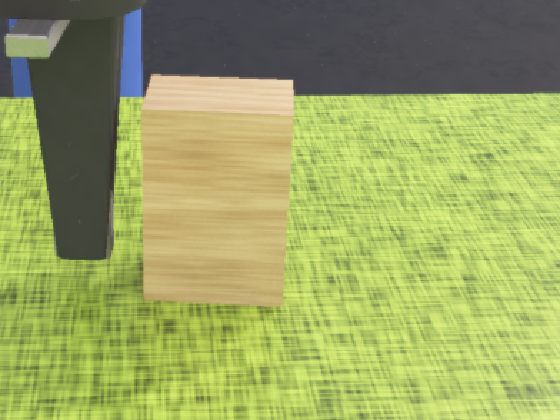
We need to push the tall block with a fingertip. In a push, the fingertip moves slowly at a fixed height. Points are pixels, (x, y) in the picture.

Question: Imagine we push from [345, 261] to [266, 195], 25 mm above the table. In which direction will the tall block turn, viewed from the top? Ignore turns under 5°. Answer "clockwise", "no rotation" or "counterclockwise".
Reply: counterclockwise
